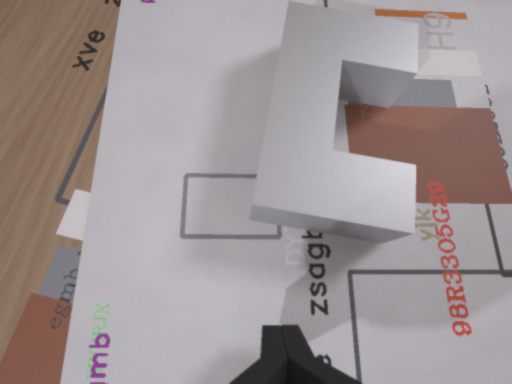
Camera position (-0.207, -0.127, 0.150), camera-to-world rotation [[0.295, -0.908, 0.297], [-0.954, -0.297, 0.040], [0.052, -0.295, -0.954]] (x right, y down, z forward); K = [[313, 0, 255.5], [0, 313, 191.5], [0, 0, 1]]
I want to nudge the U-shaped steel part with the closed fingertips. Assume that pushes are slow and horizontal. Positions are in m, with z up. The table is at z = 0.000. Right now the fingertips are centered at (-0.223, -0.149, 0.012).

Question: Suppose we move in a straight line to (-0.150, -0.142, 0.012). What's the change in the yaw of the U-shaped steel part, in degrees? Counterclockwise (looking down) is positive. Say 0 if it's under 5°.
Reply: 0
